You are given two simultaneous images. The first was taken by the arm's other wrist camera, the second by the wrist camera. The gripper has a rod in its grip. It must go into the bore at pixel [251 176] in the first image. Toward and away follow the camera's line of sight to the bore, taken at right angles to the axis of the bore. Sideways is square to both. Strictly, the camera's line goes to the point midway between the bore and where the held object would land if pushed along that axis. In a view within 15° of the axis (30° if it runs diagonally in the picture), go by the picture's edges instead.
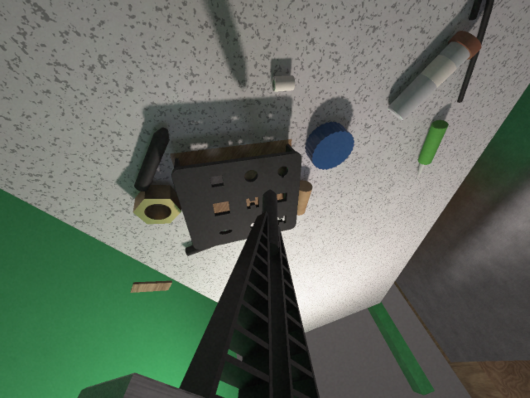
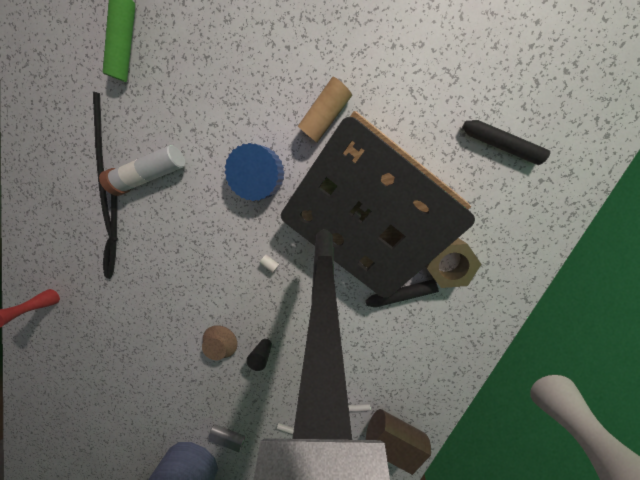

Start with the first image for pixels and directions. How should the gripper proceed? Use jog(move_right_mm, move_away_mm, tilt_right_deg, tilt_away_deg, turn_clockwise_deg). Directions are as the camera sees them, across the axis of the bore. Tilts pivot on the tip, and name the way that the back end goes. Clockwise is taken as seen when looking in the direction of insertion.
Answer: jog(-8.8, -12.4, 16, 7, 0)
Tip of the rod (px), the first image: (269, 192)
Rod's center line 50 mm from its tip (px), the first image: (269, 230)
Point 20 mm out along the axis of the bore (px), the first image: (256, 187)
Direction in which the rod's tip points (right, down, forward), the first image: [0.01, -0.57, 0.82]
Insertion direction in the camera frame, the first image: [-0.28, -0.56, 0.78]
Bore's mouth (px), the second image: (336, 240)
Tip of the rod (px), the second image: (324, 232)
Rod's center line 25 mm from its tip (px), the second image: (324, 252)
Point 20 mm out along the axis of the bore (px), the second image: (330, 250)
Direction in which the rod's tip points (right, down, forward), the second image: [0.01, -0.57, 0.82]
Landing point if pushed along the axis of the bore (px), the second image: (330, 223)
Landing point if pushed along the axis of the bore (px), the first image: (264, 181)
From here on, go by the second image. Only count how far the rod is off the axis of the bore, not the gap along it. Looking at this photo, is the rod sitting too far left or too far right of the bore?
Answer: It's sitting too far left.
